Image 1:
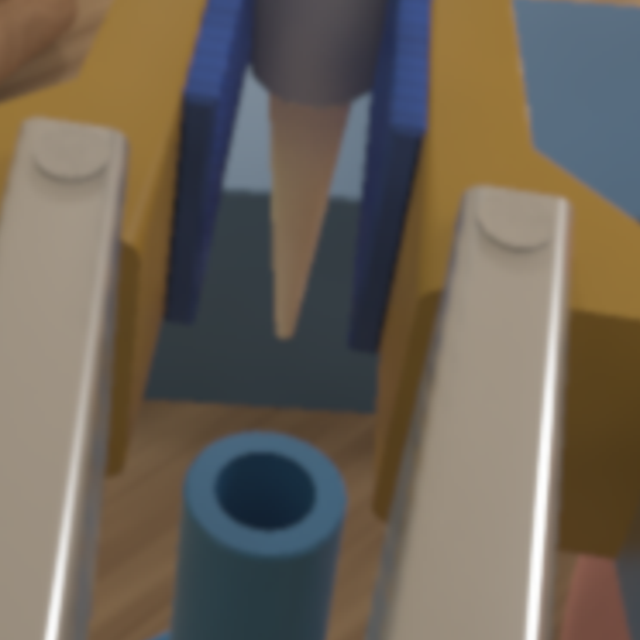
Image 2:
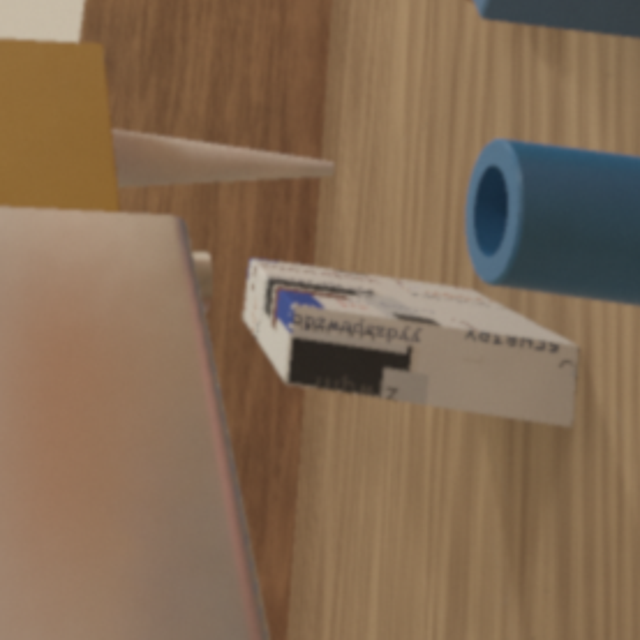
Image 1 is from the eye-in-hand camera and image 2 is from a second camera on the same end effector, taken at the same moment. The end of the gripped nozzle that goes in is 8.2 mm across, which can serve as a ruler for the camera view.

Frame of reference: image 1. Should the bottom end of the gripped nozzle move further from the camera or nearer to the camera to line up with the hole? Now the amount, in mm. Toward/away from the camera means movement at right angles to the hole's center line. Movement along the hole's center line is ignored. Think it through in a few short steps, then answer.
Image 1: tip at [284, 331], hole at [265, 490]
Image 2: tip at [332, 168], hole at [490, 210]
Let g be the gap along the axis, d the offset away from image 1's camera, and s the offset to the right in image 1
s ≈ 0.0 mm
In image 1 it looks 15.0 mm out along the axis: 0.69 g + 0.72 d = 15.0
In image 2 it looks 17.8 mm out along the axis: 0.94 g + 0.24 d - 0.25 s = 17.8
Solving: g = 18.0 mm, d = 3.6 mm
Answer: nearer, 3.6 mm
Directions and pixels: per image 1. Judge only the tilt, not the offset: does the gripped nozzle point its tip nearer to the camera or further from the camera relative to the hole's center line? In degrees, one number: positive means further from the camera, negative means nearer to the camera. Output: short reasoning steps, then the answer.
If it were straight, the gripped nozzle would be seen about 50° from end-on
It's seen about 43° from end-on
Its rear end leans 50 - 43 = 7° nearer to the camera, so its tip points further from the camera
Answer: 7
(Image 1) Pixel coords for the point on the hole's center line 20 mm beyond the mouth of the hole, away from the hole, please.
[283, 340]
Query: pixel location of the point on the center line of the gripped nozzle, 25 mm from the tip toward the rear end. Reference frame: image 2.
[127, 158]
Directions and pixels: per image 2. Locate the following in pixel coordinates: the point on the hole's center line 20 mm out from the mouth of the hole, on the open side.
[318, 187]
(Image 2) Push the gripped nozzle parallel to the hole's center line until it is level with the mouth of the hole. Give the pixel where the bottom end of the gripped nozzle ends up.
[484, 189]
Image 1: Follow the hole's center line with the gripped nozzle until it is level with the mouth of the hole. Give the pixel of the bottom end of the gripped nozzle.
[268, 465]
